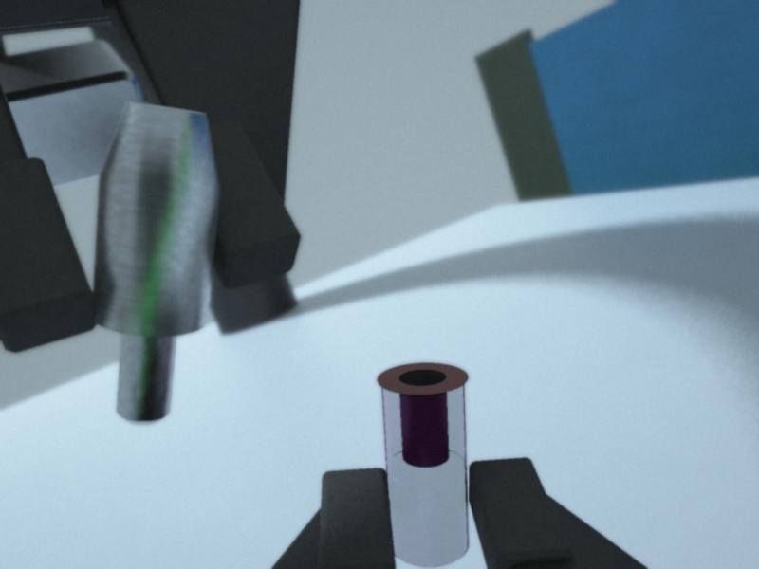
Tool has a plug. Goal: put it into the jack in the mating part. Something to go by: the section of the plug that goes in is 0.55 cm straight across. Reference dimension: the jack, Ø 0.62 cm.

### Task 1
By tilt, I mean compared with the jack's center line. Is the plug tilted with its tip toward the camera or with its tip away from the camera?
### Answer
It's tilted 3° with its tip away from the camera.
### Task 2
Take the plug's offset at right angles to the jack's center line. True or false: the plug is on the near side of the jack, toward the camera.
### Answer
True
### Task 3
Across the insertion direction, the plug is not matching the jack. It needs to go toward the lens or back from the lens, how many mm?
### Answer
Back from the lens, 11 mm.
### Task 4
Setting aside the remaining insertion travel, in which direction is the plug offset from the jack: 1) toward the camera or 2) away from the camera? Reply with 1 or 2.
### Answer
1
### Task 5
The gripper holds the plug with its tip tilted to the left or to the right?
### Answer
The tip is tilted to the left.
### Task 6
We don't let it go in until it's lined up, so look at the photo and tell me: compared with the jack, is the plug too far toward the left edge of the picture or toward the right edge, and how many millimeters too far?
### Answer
Toward the left edge, 32 mm
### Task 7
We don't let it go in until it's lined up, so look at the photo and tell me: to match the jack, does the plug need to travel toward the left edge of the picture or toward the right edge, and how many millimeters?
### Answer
Toward the right edge, 32 mm
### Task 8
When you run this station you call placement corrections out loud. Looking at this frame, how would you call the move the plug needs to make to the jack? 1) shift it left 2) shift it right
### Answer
2
